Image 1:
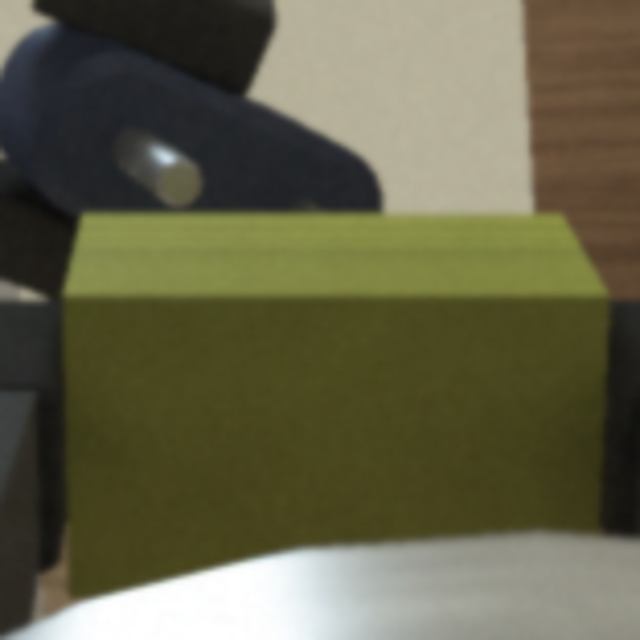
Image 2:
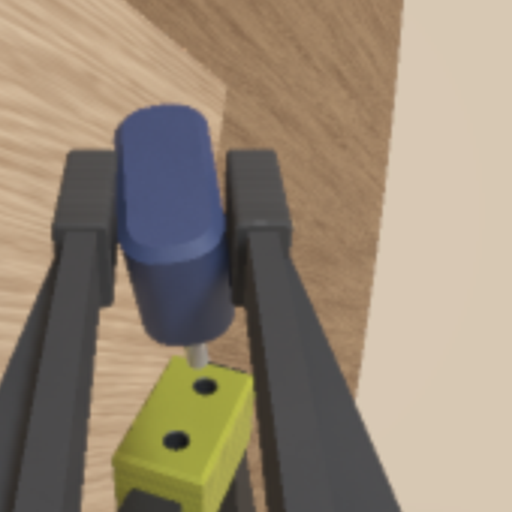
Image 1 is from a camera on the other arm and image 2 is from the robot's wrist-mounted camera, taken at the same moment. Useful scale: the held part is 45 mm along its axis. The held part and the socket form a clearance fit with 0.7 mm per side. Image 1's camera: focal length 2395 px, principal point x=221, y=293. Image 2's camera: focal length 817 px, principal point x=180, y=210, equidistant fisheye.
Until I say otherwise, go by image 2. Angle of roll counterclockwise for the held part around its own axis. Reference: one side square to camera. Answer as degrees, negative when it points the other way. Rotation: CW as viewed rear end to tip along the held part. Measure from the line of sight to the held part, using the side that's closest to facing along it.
-3.5
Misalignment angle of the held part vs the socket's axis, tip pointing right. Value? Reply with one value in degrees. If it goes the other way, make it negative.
6.8
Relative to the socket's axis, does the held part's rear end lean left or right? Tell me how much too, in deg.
left, 6.8 degrees
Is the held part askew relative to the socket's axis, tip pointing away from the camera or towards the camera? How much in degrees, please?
away, 14.5 degrees
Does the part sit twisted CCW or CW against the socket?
It sits twisted 25.8° CCW.
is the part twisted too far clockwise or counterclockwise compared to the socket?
counterclockwise
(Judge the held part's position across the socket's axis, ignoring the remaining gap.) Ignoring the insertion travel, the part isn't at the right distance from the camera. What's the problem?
It's too close to the camera.
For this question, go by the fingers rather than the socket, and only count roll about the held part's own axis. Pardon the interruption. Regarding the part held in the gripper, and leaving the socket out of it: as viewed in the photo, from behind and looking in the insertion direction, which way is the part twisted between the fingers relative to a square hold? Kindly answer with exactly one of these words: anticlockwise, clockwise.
anticlockwise
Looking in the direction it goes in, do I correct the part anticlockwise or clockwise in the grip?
clockwise
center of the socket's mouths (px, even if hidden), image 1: x=322, y=335
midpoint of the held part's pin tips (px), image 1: x=271, y=222
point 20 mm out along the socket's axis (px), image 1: x=313, y=271
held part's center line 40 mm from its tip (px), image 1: x=161, y=146
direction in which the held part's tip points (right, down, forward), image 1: [0.27, 0.23, -0.93]
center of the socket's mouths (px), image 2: x=191, y=412
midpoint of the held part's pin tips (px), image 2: x=193, y=323
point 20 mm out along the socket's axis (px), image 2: x=192, y=351
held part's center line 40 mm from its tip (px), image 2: x=168, y=190
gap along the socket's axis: 31.6 mm
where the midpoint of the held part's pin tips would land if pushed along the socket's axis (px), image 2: x=192, y=424
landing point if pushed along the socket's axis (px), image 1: x=279, y=316
